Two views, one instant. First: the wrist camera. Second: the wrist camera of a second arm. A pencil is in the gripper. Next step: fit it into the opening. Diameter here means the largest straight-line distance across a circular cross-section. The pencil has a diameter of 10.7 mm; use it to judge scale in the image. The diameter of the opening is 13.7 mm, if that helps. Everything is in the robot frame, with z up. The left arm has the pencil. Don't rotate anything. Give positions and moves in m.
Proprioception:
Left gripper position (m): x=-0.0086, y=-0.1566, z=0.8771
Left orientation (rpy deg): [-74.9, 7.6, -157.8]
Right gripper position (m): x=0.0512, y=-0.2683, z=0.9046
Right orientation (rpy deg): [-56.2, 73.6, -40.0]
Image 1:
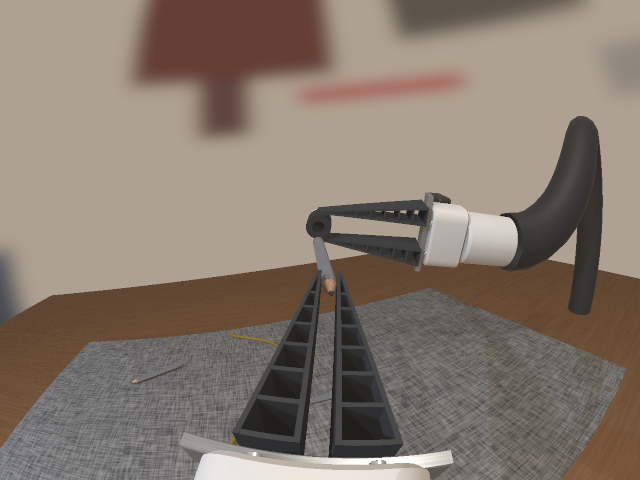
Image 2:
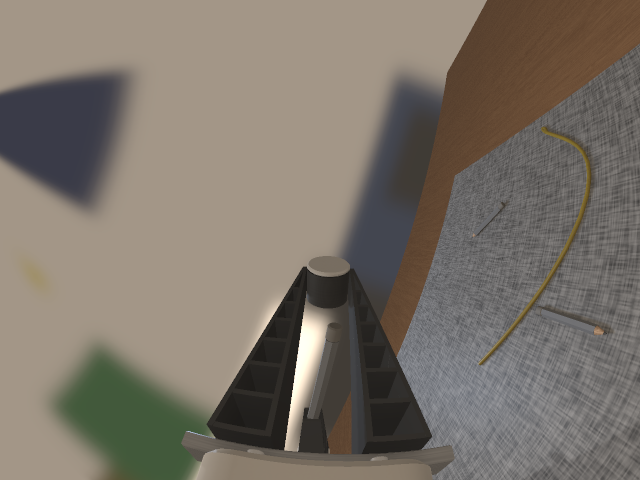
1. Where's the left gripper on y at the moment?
-0.1566 m
